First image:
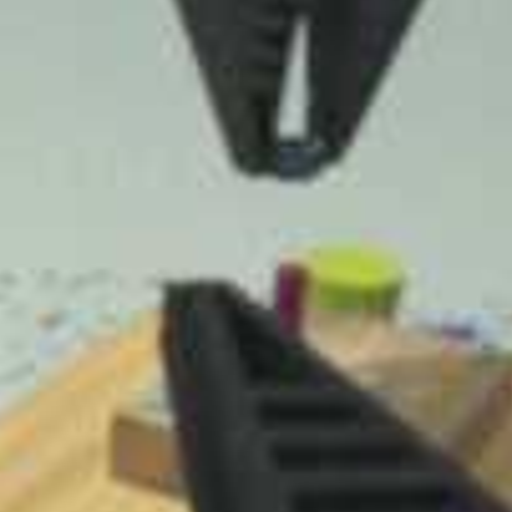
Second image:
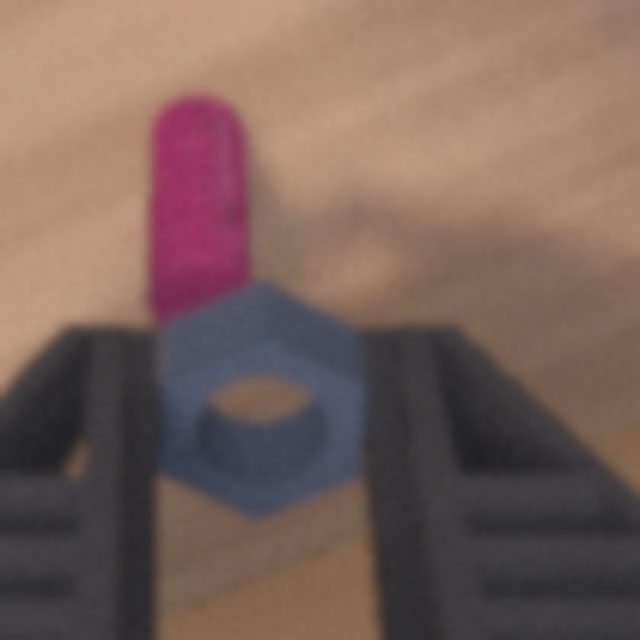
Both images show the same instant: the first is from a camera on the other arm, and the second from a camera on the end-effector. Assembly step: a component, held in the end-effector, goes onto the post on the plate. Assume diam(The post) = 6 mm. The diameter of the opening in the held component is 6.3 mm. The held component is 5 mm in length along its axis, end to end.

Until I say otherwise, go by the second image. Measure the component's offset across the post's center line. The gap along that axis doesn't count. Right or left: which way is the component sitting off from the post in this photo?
right
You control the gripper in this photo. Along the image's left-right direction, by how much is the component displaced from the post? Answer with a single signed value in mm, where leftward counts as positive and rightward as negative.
-3.0 mm
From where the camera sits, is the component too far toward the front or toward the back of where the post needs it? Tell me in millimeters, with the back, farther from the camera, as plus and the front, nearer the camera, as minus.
-5.8 mm
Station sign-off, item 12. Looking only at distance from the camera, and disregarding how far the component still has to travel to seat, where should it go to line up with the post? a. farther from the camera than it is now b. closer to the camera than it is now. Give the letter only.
a
